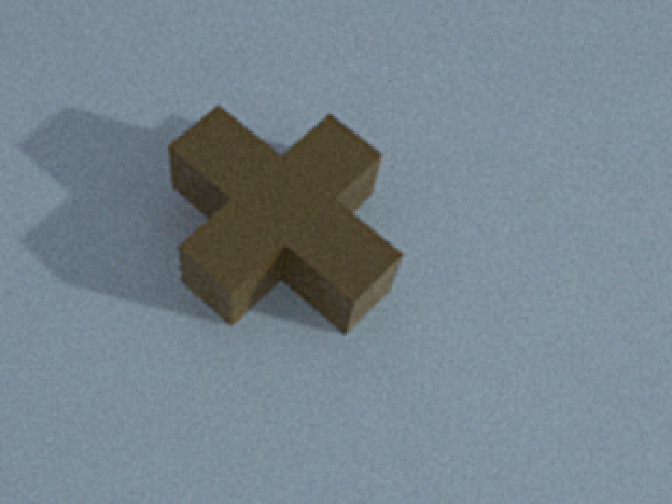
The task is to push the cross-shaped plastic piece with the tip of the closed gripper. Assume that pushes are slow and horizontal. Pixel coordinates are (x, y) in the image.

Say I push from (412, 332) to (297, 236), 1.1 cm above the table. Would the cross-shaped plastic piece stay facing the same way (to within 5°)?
Yes.
